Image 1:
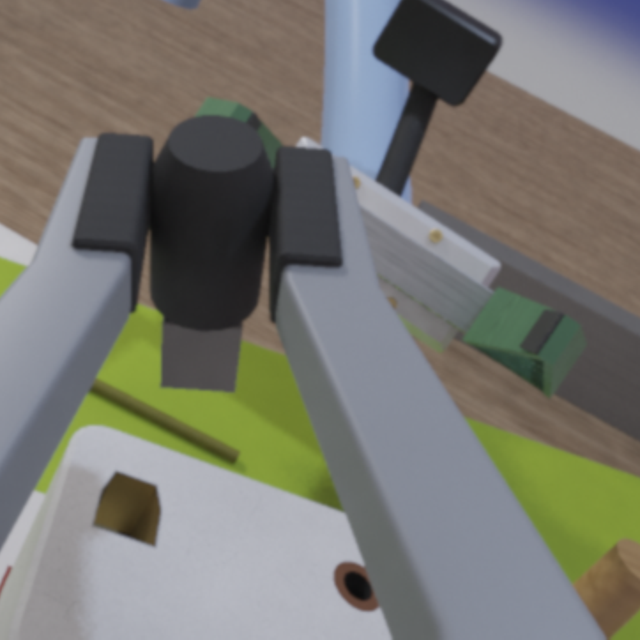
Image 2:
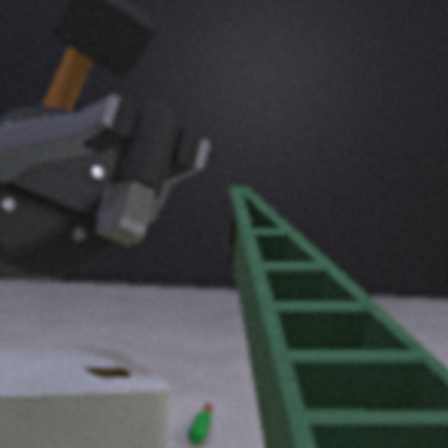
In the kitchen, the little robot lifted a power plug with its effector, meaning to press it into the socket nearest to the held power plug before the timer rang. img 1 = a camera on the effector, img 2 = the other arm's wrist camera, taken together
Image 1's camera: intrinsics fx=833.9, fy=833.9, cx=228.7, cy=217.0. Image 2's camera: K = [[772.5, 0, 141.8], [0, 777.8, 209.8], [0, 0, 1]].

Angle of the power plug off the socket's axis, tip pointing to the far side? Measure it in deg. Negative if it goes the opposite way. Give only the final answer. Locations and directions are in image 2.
-18
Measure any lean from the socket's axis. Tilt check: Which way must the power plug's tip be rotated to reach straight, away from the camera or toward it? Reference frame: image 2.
The tip must be rotated 18° away from the camera.
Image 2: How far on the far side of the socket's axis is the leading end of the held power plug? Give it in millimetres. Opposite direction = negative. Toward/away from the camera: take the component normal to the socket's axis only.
4
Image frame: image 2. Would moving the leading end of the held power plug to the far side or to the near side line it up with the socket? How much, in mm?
Near side, 4 mm
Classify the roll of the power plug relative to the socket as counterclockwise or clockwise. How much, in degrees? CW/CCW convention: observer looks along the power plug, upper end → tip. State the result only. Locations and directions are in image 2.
Counterclockwise, 5°
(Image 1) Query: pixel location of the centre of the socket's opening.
(130, 506)
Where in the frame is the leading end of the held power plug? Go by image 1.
(200, 356)
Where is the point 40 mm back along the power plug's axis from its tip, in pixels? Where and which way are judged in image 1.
(213, 175)
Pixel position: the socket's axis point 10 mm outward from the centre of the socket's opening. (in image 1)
(148, 473)
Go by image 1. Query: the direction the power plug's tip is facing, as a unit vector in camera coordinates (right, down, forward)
[-0.07, 0.74, 0.67]
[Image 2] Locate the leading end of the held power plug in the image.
(121, 236)
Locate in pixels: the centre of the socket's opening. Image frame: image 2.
(109, 372)
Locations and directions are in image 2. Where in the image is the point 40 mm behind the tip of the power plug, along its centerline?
(153, 125)
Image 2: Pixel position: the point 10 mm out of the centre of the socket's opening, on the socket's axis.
(111, 341)
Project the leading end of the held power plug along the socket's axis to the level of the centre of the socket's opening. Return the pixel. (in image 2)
(114, 370)
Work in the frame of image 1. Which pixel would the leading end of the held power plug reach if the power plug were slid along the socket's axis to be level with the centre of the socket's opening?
(116, 515)
